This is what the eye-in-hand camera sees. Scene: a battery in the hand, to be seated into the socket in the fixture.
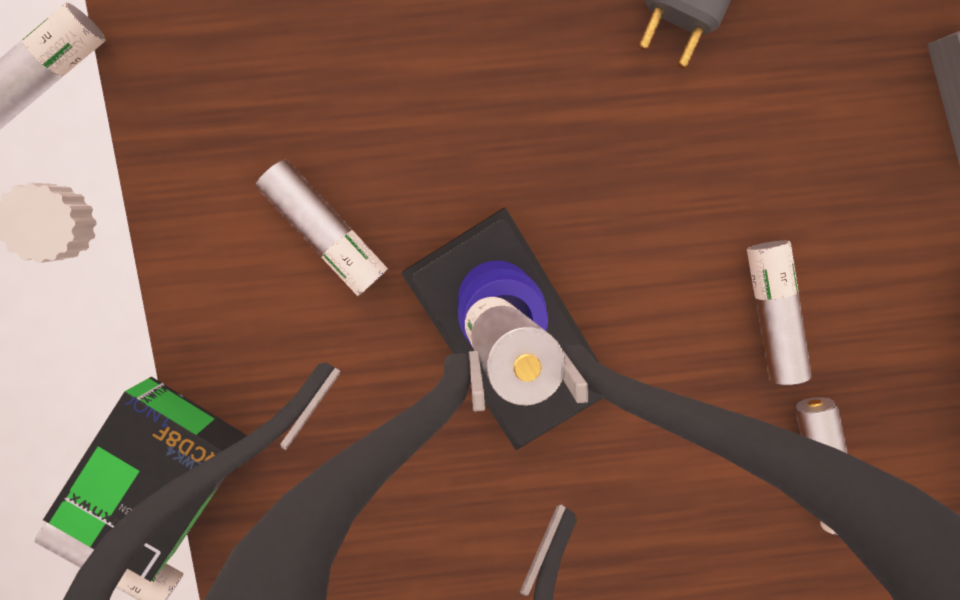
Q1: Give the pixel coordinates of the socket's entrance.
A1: (505, 321)
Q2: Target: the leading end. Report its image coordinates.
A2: (491, 323)
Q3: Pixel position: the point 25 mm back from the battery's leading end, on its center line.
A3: (502, 336)
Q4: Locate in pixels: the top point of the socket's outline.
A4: (506, 294)
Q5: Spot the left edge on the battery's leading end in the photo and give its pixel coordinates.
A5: (464, 324)
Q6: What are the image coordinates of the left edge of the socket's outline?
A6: (478, 321)
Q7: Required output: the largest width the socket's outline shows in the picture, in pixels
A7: 54 px
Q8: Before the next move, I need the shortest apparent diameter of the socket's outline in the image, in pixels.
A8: 53 px
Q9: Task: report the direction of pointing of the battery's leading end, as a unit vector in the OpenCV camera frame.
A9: [-0.10, -0.11, 0.99]
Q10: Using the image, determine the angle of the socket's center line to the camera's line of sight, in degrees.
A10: 11.7°
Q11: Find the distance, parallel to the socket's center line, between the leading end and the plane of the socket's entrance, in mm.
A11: Can't tell exactly when looking along the axis: probably 0 to 20 mm. A side view would settle it.
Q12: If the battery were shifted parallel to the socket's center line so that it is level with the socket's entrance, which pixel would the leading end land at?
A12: (490, 318)
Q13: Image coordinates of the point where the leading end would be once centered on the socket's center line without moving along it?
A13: (508, 327)
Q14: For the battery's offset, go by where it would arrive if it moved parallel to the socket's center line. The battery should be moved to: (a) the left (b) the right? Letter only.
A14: b
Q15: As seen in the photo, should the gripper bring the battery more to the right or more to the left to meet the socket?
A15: It should bring it more to the right.
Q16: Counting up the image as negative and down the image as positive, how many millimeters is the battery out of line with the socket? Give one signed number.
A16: -1.4 mm
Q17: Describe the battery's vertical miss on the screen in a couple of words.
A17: Too far up
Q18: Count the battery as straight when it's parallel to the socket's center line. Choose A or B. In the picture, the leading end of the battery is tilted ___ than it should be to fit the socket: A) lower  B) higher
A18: A
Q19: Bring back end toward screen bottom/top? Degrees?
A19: Toward screen bottom, 2.2°
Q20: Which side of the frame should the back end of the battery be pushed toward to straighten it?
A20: Left
